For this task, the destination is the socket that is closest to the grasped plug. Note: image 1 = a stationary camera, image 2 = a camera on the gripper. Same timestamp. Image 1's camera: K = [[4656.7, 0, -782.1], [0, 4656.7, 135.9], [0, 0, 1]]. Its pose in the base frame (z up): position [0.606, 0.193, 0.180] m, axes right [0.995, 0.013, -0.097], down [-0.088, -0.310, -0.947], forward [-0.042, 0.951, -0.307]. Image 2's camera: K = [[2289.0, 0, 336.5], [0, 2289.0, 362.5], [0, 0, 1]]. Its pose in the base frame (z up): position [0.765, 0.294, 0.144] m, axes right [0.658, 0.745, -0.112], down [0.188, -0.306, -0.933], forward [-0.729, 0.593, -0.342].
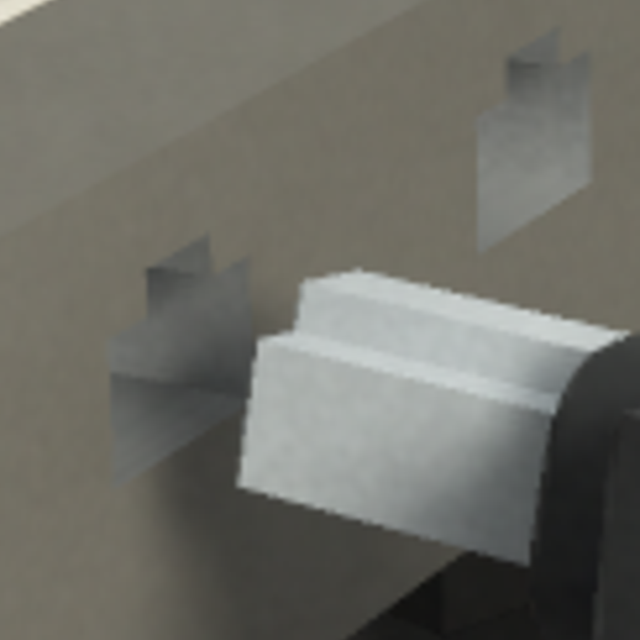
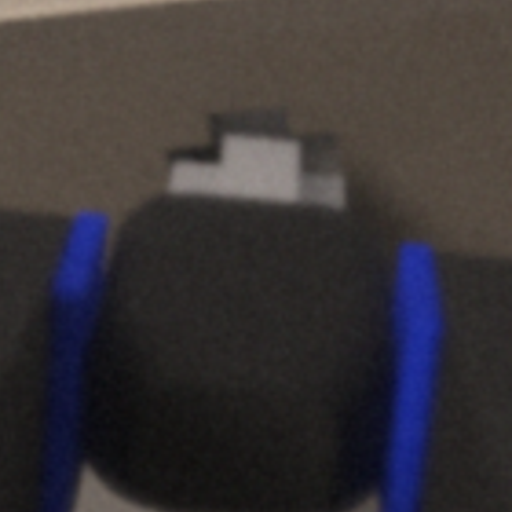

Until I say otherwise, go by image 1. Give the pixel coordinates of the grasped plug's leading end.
(308, 395)
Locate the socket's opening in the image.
(182, 370)
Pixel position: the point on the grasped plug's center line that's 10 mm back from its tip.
(515, 448)
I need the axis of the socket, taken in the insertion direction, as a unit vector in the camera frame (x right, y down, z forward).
[-0.74, -0.14, 0.66]
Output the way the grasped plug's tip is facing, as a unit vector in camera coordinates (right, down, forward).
[-0.74, -0.19, 0.64]
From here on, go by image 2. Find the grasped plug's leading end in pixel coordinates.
(255, 214)
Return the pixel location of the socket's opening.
(257, 188)
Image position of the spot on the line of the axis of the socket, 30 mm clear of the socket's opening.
(244, 326)
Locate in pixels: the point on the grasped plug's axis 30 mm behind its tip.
(240, 392)
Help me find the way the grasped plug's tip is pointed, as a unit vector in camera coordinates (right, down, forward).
[0.00, -0.40, 0.92]
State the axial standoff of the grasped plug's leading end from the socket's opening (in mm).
6.4 mm
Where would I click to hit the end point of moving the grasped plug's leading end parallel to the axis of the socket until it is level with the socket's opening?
(257, 188)
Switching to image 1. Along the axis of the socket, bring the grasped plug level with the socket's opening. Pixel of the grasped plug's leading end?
(182, 370)
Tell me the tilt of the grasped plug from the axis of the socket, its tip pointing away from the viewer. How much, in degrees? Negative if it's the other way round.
-1
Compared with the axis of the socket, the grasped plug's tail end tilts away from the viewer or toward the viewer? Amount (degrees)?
away, 1°
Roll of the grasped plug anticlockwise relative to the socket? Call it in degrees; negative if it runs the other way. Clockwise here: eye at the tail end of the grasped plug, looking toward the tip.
-12
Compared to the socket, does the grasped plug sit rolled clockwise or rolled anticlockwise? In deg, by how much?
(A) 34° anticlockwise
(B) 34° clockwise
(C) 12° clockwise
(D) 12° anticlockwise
C
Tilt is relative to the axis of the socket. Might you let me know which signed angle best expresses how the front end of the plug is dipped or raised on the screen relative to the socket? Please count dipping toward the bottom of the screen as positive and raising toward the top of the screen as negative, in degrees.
-3°
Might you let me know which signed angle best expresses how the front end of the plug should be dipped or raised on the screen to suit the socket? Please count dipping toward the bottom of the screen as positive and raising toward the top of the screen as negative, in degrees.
+3°
